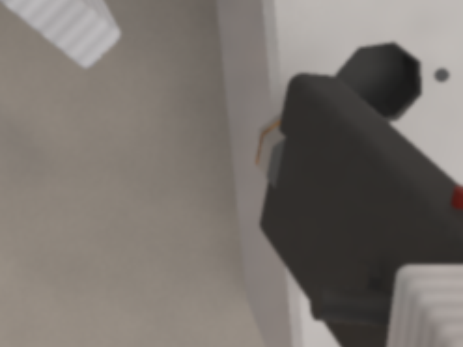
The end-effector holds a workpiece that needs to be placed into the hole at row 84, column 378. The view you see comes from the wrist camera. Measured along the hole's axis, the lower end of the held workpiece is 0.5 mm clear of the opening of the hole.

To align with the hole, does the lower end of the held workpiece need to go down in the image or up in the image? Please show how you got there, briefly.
Tip at (287, 141), hole at (378, 84)
Gap along the axis ≈ 0.5 mm
Pushed straight in, it lands at (286, 140)
Its miss has a component of 55.7 px down in the image
Scale that way ≈ 6.52 px/mm
Offset = 55.7 / 6.52 = 8.5 mm
Answer: up
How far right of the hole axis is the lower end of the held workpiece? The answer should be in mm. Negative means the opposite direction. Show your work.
Tip at (287, 141), hole at (378, 84)
Gap along the axis ≈ 0.5 mm
Pushed straight in, it lands at (286, 140)
Its miss has a component of 86.5 px left
Scale that way ≈ 7.0 px/mm
Offset = 86.5 / 7.0 = 12.4 mm
Answer: -12.4
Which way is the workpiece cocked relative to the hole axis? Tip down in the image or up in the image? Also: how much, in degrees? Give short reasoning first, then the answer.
Tip at (287, 141)
30 mm back along its center line: (365, 232)
If it were straight, that would be at (349, 244)
The difference has a component of 11.3 px up in the image
At about 7.48 px/mm, that's 11.3 / 7.48 = 1.5 mm
Its back end leans asin(1.5 / 30) = 3° that way, so its tip points down in the image
Answer: down, 3 degrees
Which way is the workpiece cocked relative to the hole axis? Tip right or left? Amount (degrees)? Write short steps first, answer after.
Tip at (287, 141)
30 mm back along its center line: (365, 232)
If it were straight, that would be at (349, 244)
The difference has a component of 15.5 px right
At about 8.34 px/mm, that's 15.5 / 8.34 = 1.9 mm
Its back end leans asin(1.9 / 30) = 4° that way, so its tip points left
Answer: left, 4 degrees
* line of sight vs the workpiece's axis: 28 degrees
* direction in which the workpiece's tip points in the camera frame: [-0.08, -0.29, 0.95]
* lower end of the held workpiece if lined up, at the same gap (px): (379, 85)
